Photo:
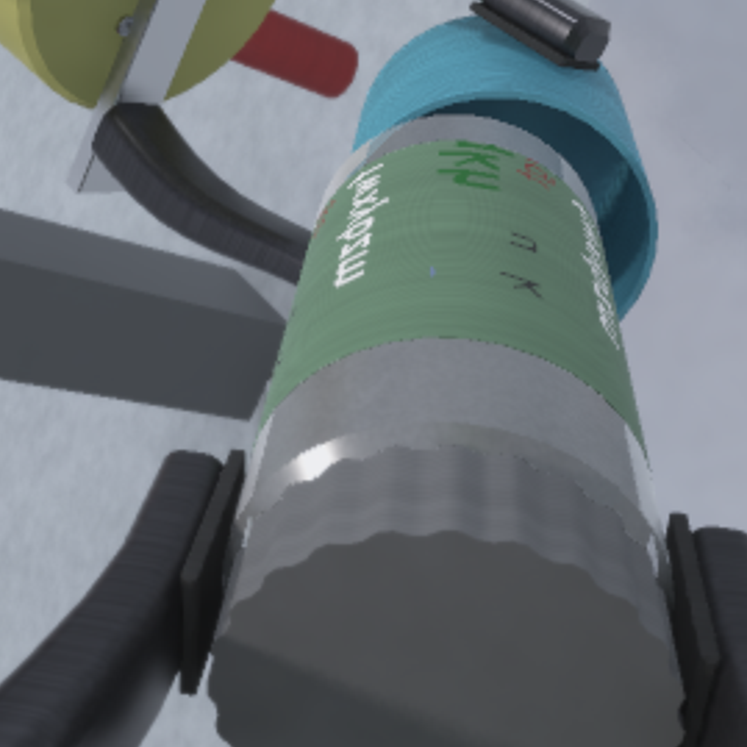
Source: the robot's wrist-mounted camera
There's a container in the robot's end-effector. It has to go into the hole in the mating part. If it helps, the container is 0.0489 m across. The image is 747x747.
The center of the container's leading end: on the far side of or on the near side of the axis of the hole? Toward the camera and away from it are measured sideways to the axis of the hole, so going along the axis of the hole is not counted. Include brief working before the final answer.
Leading end at (454, 239), hole at (494, 239)
Gap along the axis ≈ 5.5 mm
Pushed straight in, it lands at (455, 225)
Its miss has a component of 14.2 px to the near side
Scale that way ≈ 4.92 px/mm
Offset = 14.2 / 4.92 = 2.9 mm
Answer: near side
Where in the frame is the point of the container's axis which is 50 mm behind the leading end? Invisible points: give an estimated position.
(449, 412)
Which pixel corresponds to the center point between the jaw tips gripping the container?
(446, 533)
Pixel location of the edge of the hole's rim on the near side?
(495, 97)
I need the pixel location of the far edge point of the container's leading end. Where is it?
(455, 347)
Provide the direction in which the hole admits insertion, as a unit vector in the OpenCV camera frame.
[0.11, -0.44, 0.89]
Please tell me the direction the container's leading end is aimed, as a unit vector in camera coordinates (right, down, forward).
[0.11, -0.44, 0.89]
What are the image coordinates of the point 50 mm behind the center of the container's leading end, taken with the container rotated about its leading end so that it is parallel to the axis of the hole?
(449, 413)
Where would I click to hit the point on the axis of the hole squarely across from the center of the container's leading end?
(494, 254)
